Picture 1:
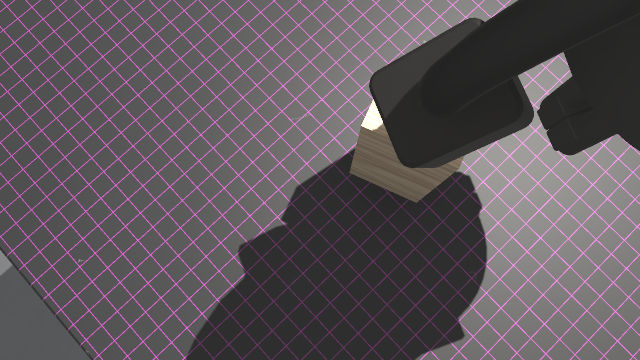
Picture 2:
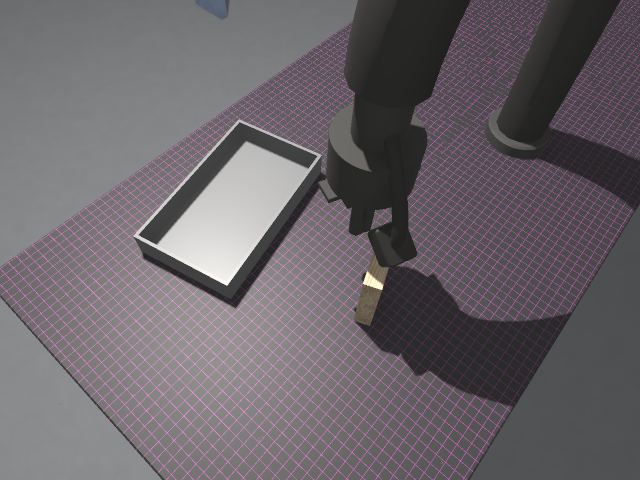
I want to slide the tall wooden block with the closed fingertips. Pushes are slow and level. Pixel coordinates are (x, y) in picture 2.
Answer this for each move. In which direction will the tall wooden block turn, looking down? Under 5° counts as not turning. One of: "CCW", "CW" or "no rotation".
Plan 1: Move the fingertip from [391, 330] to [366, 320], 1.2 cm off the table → CW
